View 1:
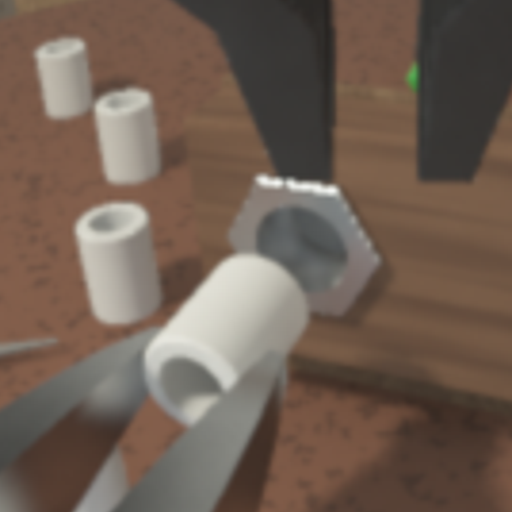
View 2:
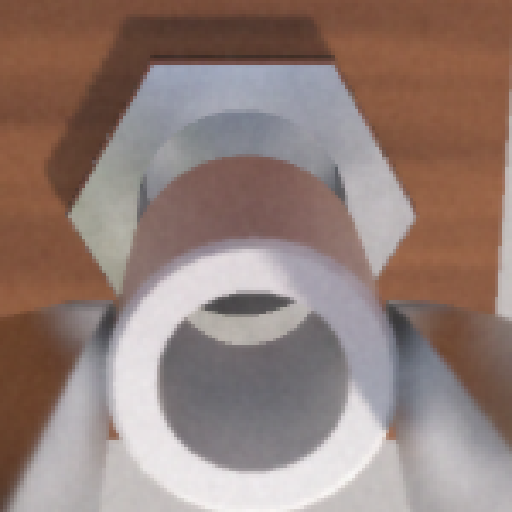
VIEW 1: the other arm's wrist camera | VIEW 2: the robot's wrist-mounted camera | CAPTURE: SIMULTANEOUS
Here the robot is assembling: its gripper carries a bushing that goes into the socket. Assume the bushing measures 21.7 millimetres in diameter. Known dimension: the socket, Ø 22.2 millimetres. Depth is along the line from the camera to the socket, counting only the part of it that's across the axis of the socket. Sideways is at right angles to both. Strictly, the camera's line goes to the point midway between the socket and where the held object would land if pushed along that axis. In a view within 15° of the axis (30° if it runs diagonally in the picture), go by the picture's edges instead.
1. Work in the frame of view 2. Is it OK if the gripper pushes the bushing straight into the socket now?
Yes. It's lined up and straight, so slide it straight in.
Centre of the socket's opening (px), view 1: (300, 250)
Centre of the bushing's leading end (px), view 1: (259, 301)
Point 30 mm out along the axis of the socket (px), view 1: (240, 325)
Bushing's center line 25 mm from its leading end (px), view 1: (202, 373)
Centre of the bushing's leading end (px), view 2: (246, 271)
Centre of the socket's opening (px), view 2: (241, 215)
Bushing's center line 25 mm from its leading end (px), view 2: (251, 363)
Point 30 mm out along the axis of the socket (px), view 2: (247, 301)
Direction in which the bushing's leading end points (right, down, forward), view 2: [0.00, -0.33, 0.94]
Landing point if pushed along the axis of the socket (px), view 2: (242, 215)
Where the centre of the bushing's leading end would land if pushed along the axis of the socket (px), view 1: (300, 250)
